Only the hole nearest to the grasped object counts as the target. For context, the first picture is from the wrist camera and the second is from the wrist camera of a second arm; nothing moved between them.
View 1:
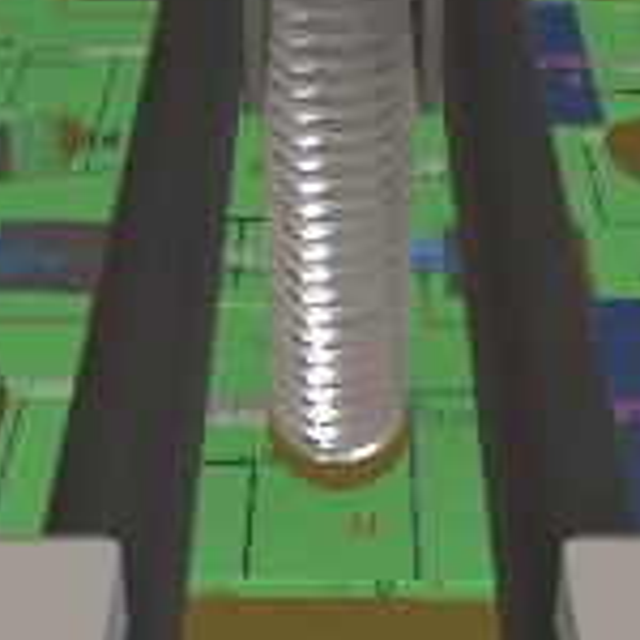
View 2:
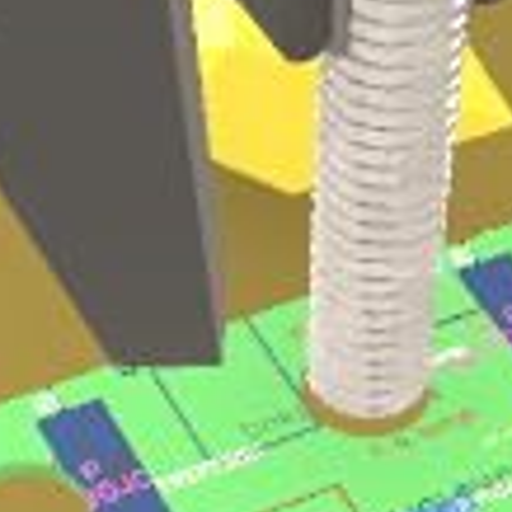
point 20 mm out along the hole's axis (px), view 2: (372, 299)
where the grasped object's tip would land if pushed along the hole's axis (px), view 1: (339, 416)
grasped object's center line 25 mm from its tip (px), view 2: (375, 261)
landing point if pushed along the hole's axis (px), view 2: (366, 387)
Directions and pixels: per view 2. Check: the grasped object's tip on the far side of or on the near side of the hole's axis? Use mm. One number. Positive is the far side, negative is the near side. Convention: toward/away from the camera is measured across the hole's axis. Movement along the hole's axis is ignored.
-0.1
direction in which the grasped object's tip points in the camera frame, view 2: [-0.06, 0.67, 0.74]
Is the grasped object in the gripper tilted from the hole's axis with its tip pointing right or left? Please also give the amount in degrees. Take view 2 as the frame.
0 deg
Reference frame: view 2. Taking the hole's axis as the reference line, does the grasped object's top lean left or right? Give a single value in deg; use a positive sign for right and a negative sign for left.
0
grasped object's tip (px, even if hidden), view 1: (339, 401)
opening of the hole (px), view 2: (365, 387)
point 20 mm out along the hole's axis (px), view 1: (338, 315)
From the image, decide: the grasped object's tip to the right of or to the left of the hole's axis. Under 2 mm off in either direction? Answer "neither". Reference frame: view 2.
neither
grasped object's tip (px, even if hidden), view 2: (367, 374)
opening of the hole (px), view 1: (338, 417)
